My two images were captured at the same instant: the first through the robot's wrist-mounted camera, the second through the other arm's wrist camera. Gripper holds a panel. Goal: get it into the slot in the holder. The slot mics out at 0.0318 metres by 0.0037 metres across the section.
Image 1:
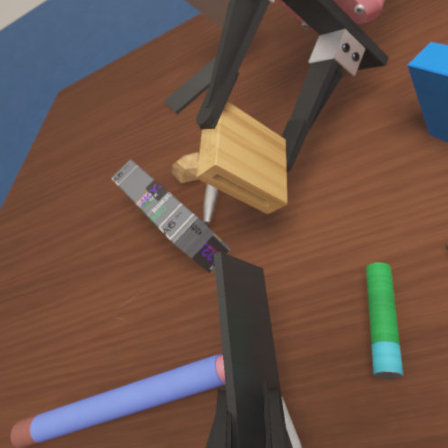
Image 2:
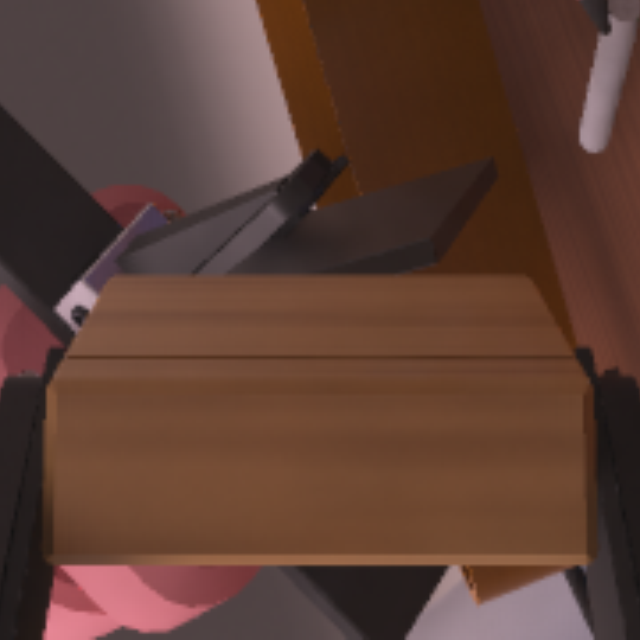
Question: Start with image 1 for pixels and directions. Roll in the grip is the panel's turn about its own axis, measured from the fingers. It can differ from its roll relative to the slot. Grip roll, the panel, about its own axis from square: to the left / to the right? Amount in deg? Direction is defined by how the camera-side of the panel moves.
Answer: Left, 30°
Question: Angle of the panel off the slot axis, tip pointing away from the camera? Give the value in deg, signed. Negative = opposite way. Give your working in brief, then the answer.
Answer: If it were straight, the panel would be seen about 66° from end-on
It's seen about 73° from end-on
Its back end leans 73 - 66 = 7° further from the camera, so its tip points nearer to the camera
=> -7
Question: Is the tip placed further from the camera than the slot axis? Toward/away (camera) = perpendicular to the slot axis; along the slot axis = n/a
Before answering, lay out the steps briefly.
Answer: Image 1: tip at (240, 261), slot at (243, 191)
Image 2: tip at (305, 288), slot at (320, 347)
Let g be the gap along the axis, d the offset away from image 1's camera, and s the offset to the right in image 1
s ≈ -0.3 mm
In image 1 it looks 26.1 mm out along the axis: 0.84 g + 0.55 d = 26.1
In image 2 it looks -1.6 mm across the axis (right is positive): 0.65 d + 0.76 s = -1.6
Solving: g = 32.5 mm, d = -2.1 mm
=> No
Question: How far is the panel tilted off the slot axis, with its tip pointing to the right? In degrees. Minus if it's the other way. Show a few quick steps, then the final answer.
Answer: Tip at (240, 261)
50 mm back along its center line: (258, 412)
If it were straight, that would be at (233, 413)
The difference has a component of 24.9 px to the right
At about 3.2 px/mm, that's 24.9 / 3.2 = 7.8 mm
Its back end leans asin(7.8 / 50) = 9° that way, so its tip points to the left
=> -9
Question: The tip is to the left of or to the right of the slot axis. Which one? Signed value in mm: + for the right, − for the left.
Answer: -0.3
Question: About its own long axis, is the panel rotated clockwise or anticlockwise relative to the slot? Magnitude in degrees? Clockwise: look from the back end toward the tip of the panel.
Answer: Clockwise, 17°
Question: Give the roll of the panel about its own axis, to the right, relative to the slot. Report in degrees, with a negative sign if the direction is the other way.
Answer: +17
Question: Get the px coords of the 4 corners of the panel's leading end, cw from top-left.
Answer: (213, 253), (220, 251), (263, 268), (256, 269)
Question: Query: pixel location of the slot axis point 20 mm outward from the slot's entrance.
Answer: (242, 233)
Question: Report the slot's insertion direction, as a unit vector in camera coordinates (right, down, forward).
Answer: [0.01, -0.82, 0.57]
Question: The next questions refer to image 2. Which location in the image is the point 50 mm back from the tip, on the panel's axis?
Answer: (377, 216)
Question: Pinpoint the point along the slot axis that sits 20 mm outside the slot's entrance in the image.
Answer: (320, 299)
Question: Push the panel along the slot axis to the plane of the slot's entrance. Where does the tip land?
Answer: (302, 363)
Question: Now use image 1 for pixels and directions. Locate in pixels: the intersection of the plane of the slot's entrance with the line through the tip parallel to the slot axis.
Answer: (243, 188)
